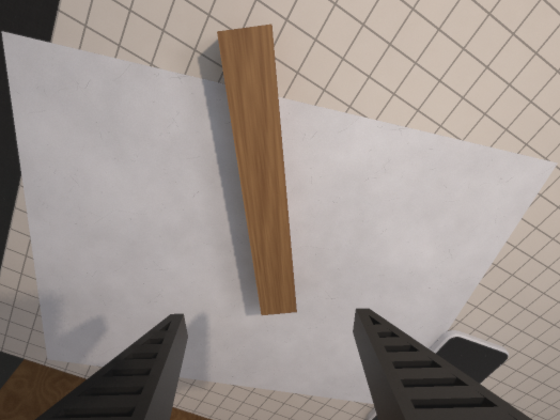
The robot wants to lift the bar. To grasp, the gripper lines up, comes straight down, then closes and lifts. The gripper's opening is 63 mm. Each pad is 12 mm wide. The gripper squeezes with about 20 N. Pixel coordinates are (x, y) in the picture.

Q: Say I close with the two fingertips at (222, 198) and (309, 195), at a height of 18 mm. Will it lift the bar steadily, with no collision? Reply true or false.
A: true
